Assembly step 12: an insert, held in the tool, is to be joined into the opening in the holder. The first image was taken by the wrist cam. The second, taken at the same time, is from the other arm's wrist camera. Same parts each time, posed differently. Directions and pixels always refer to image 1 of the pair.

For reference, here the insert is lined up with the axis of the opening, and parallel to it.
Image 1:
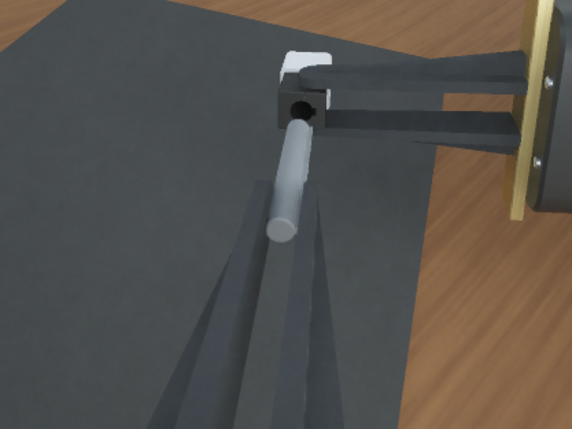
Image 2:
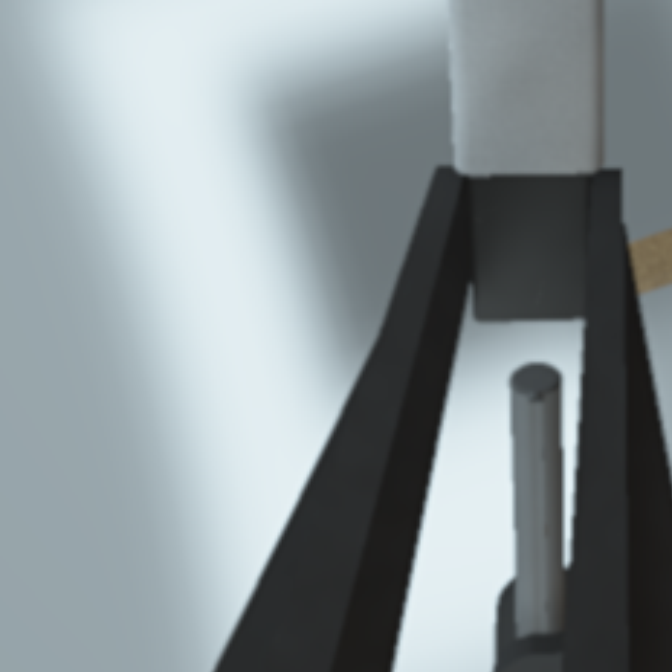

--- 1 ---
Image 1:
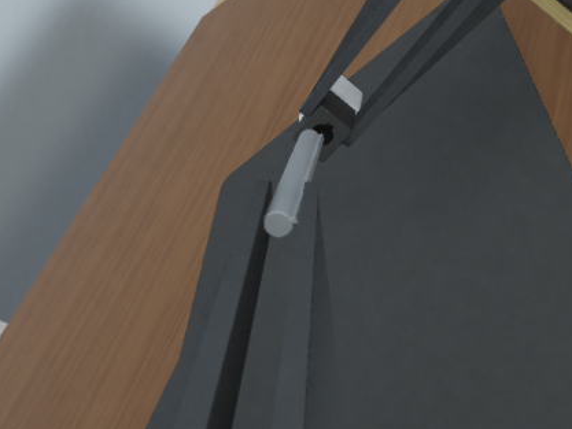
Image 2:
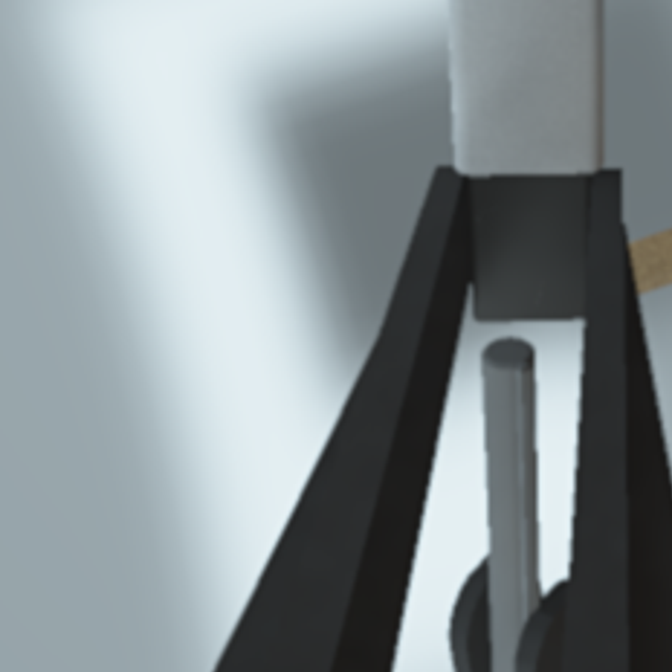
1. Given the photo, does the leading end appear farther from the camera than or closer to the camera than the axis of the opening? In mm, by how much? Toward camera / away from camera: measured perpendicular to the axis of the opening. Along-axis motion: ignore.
1.5 mm closer

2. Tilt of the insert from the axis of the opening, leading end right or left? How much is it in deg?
1° left

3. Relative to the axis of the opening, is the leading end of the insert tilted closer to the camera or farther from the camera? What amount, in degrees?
1° farther

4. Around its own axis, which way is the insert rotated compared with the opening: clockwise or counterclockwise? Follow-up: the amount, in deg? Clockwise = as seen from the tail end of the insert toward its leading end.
33° clockwise
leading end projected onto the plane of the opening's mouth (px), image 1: [314, 128]
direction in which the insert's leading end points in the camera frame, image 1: [0.08, -0.31, 0.95]

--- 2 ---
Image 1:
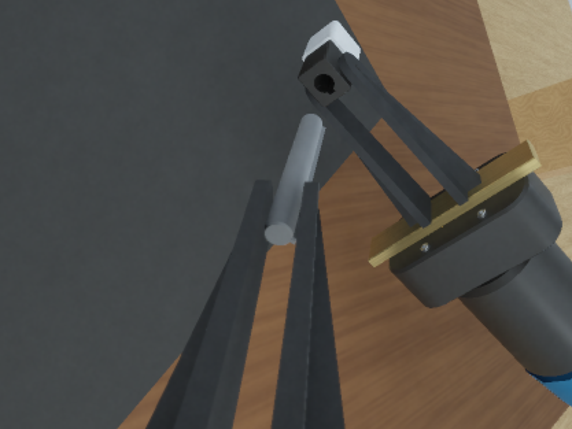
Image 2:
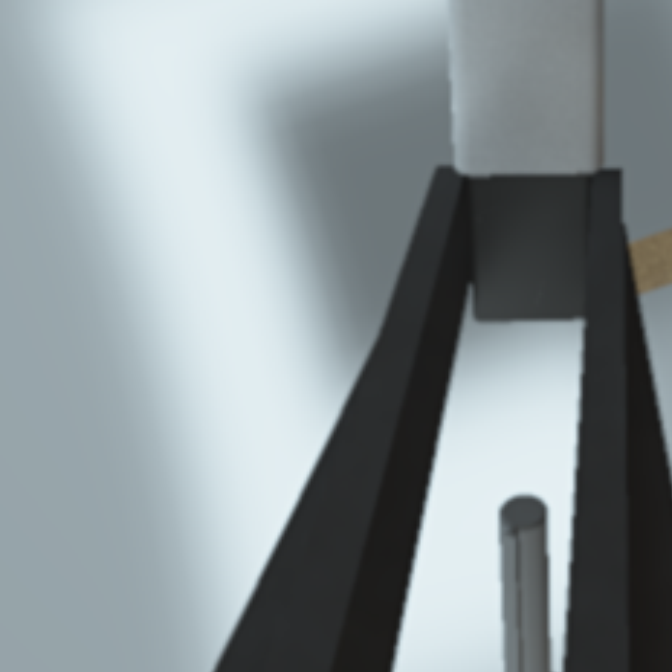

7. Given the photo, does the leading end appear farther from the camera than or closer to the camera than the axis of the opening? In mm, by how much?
3.6 mm closer

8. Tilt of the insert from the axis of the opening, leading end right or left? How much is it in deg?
1° right

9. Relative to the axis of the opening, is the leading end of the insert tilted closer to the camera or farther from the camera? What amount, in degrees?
0°

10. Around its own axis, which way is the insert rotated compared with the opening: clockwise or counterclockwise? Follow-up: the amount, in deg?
23° counterclockwise
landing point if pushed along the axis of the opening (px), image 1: [325, 76]
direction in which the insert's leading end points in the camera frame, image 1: [0.10, -0.45, 0.89]
